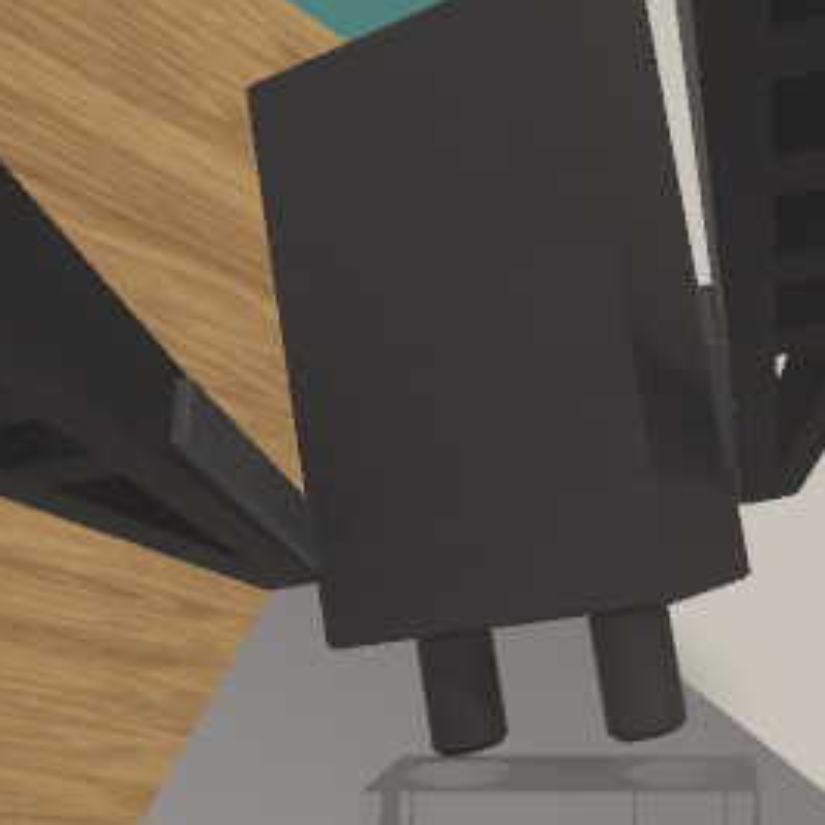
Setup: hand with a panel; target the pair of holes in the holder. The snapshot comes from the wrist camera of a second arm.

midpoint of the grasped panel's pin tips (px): [556, 740]
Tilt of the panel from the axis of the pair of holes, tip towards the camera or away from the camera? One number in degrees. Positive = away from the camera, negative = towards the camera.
-1
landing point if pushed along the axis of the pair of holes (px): [556, 766]
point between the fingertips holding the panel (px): [531, 517]
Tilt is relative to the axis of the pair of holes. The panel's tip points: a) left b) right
b
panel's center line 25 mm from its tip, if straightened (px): [560, 430]
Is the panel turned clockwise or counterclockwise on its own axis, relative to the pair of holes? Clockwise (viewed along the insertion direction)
clockwise
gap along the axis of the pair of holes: 2 mm
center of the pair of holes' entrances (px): [569, 772]
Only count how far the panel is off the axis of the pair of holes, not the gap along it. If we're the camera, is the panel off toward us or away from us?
away from us
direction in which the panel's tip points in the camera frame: [0.18, 0.98, -0.10]
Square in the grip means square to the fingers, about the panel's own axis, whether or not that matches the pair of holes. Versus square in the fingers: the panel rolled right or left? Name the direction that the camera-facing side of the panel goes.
left
